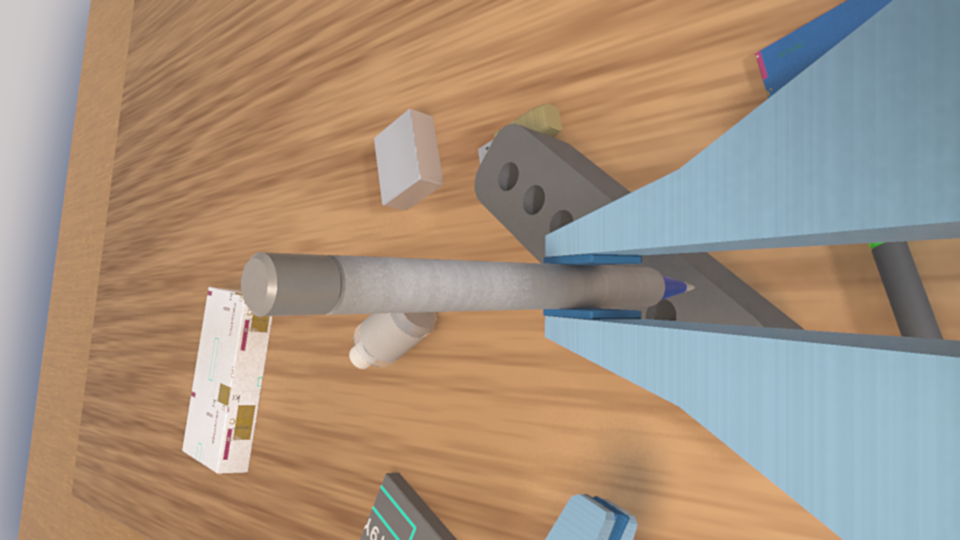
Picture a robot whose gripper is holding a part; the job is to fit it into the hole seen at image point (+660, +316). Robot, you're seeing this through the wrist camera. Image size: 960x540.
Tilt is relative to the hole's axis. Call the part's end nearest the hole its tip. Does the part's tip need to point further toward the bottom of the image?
Yes
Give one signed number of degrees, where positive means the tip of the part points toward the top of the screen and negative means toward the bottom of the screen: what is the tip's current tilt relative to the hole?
6
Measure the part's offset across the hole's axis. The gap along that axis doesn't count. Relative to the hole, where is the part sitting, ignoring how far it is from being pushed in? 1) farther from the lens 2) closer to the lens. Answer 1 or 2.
2
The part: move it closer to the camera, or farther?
Farther
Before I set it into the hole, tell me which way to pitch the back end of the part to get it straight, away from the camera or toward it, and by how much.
Away from the camera by 4°
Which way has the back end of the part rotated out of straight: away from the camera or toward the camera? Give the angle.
Toward the camera, 4°
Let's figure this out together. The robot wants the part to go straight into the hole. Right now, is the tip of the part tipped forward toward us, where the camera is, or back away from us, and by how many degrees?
Back away from us, 4 degrees.
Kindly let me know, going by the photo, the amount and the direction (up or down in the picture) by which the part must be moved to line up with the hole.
Down, 10.4 mm
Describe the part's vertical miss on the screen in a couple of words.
Too far up
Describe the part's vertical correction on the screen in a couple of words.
Move it down
